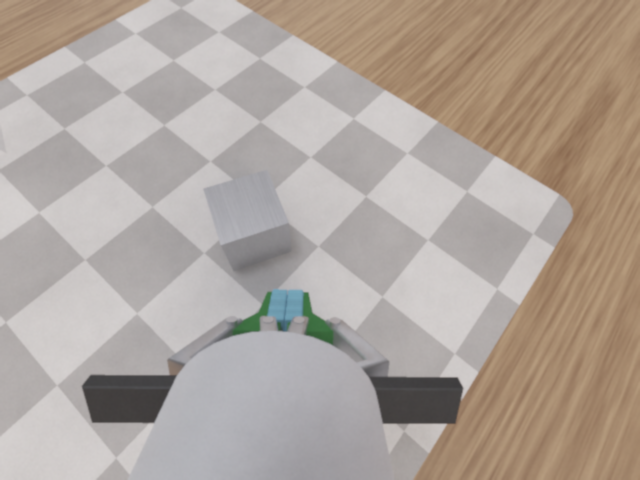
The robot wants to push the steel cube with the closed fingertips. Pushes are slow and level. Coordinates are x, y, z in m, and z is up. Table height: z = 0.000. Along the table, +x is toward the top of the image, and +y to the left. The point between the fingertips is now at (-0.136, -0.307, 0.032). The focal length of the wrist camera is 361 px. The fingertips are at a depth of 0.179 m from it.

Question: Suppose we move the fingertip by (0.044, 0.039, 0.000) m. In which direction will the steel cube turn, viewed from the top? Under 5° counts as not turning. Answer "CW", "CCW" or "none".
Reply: CW
